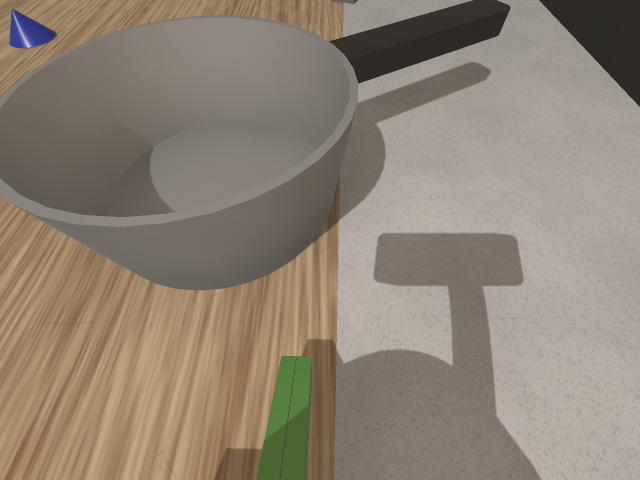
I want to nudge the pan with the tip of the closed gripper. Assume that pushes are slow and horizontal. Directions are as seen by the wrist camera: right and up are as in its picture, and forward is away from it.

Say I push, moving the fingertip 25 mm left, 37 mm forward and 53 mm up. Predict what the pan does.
It slides along with almost no turn.

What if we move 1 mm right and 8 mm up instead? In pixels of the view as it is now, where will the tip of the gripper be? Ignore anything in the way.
(301, 345)
